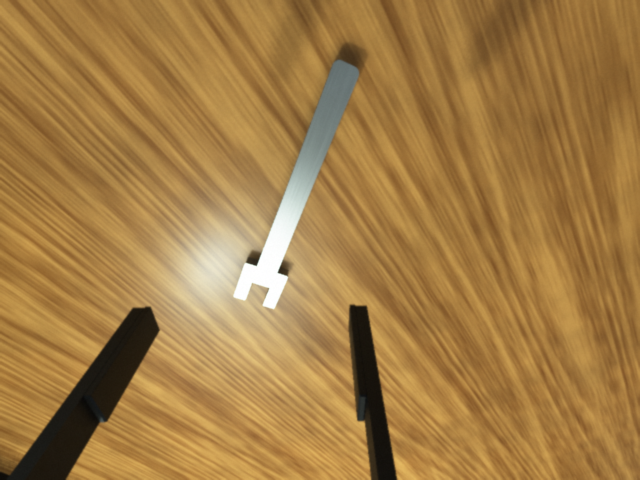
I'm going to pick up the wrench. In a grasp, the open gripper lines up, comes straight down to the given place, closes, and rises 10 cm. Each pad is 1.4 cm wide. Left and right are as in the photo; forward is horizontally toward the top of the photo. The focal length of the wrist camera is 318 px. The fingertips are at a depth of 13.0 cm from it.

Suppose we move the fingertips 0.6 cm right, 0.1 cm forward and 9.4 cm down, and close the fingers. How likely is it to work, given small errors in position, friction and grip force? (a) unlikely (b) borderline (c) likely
c

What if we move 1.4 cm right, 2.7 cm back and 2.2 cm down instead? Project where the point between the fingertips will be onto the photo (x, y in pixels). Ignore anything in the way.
(292, 324)

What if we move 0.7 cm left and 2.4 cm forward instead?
(225, 269)
